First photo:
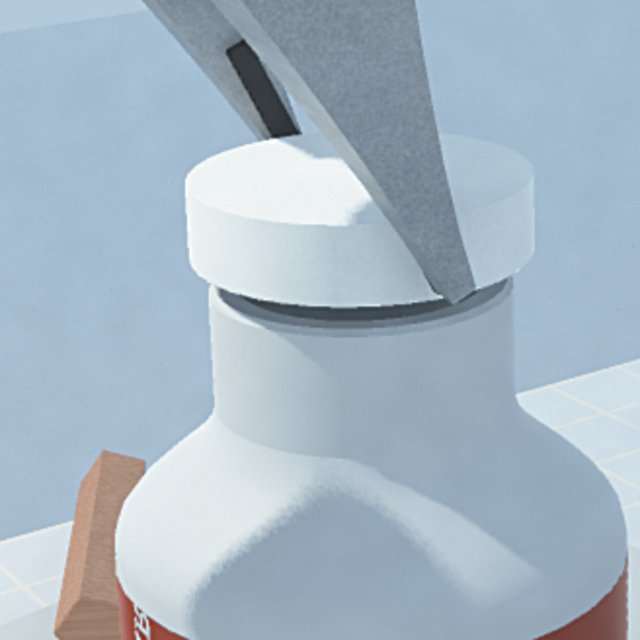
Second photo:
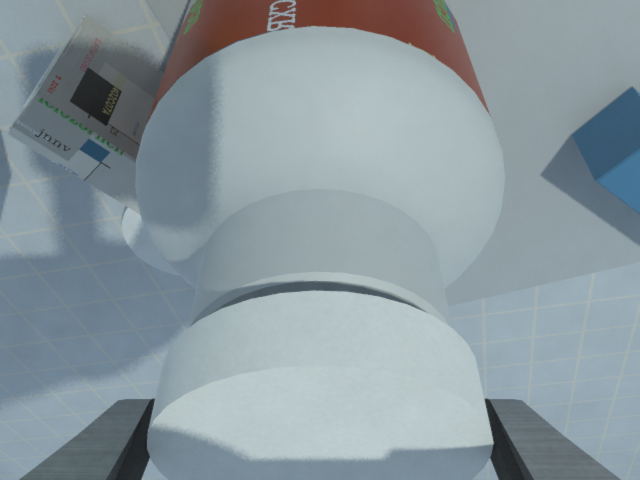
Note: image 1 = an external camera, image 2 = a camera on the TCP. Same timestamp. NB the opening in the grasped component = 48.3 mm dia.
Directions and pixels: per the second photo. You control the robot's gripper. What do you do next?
It's lined up and straight, so guide it straight on.
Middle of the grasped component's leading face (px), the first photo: [361, 250]
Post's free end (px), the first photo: [360, 278]
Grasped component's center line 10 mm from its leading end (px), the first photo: [359, 188]
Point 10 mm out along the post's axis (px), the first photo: [358, 216]
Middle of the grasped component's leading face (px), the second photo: [320, 388]
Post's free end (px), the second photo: [320, 364]
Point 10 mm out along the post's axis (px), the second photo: [320, 416]
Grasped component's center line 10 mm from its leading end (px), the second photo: [320, 444]
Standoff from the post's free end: 4.6 mm
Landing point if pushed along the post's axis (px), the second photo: [320, 365]
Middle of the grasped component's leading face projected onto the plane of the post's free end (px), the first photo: [362, 278]
